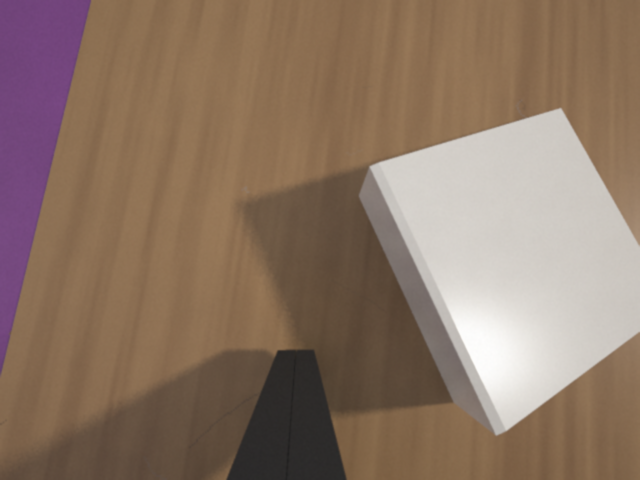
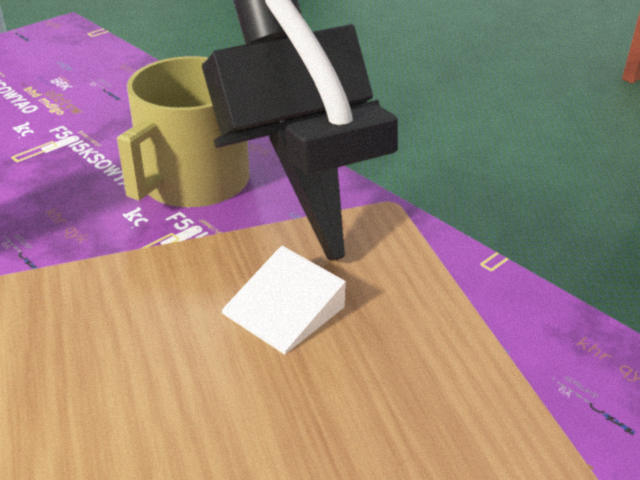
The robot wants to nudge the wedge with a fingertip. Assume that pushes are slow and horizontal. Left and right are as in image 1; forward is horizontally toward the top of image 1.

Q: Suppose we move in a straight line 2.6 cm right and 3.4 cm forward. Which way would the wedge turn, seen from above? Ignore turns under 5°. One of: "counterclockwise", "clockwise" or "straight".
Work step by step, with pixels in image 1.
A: The push goes from [297, 367] to [405, 222].
In image 1, it goes mostly up.
The center of mass is at [495, 257]. Projected to the push's height, it's at [488, 259].
The push's line passes left of the center of mass.
Pushing up, left of the center of mass, turns it clockwise.
Answer: clockwise
